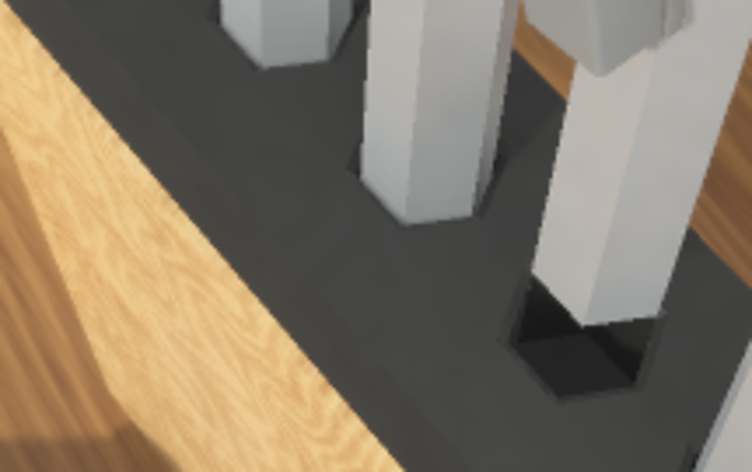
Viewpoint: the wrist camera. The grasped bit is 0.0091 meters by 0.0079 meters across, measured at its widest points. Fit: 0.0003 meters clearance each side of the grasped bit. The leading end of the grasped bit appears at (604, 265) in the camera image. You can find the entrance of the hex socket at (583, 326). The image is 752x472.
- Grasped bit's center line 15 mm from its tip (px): (639, 139)
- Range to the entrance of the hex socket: 12.9 cm
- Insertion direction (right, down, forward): [-0.11, 0.58, 0.81]
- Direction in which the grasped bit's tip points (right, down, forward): [-0.10, 0.58, 0.81]
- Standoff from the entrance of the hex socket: 9.0 mm
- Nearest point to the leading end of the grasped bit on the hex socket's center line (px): (600, 261)
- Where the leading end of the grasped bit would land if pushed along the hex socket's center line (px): (586, 329)
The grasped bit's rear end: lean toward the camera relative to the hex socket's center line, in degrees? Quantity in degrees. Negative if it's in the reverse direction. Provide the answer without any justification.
0
